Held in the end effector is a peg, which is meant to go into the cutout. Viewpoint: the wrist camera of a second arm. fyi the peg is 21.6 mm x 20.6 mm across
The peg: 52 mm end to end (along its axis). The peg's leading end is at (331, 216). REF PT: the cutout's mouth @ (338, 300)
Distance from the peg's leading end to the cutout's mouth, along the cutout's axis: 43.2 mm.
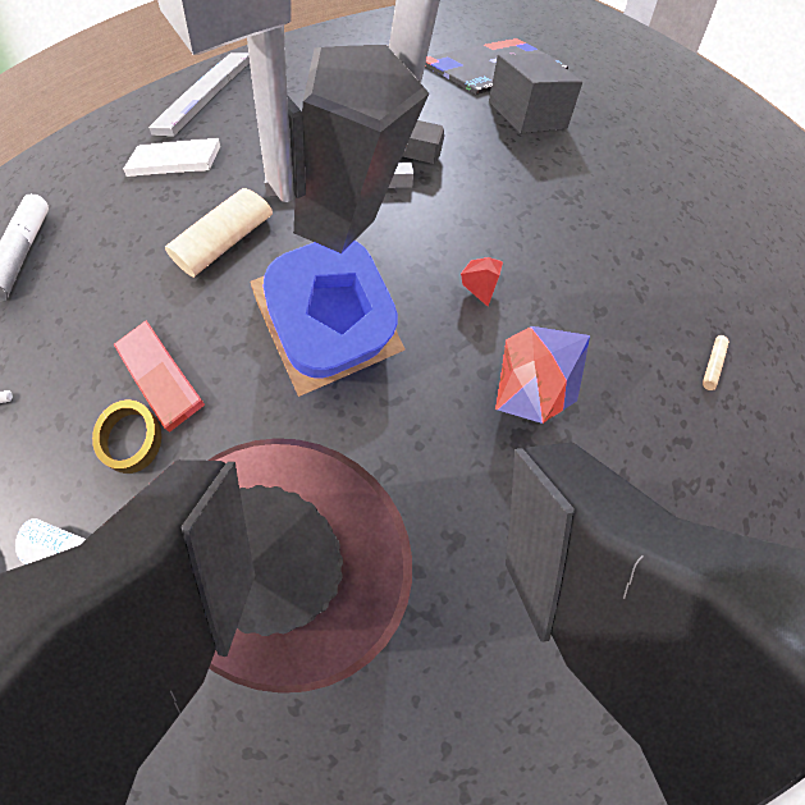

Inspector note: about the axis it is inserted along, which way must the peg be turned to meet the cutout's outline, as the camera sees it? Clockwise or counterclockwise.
clockwise

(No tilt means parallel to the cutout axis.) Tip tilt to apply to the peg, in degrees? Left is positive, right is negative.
-2°

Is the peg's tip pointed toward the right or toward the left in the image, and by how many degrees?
Toward the left, 2°

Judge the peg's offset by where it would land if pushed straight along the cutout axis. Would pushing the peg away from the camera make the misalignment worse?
Yes

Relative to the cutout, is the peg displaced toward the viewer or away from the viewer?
Away from the viewer
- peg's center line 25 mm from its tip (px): (343, 164)
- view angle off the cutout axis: 19°
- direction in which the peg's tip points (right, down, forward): [-0.18, 0.21, 0.96]
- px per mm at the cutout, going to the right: 2.9
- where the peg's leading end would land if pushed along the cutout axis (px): (322, 276)
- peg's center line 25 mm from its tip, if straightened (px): (340, 162)
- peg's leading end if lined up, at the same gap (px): (353, 248)
